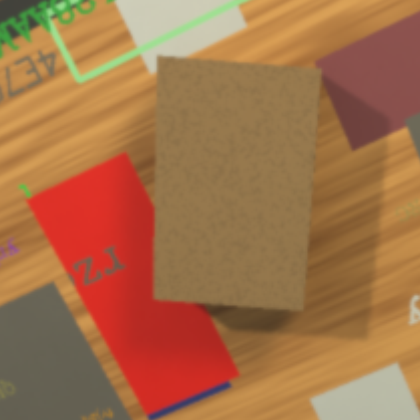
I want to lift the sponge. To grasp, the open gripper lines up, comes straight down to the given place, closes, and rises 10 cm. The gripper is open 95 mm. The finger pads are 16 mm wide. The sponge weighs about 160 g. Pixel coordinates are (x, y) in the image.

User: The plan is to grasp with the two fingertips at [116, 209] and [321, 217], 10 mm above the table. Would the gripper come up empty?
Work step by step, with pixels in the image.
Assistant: Way in: clear.
The fingers overlap it by 19 mm from their tips.
Width at the pads: 67 mm
Once gripped, the pads press on it head-on.
Weight: about 160 g
Center of mass: [237, 186], 13 mm horizontally from the middle of where it's gripped
The pads can hold that.
Answer: No.
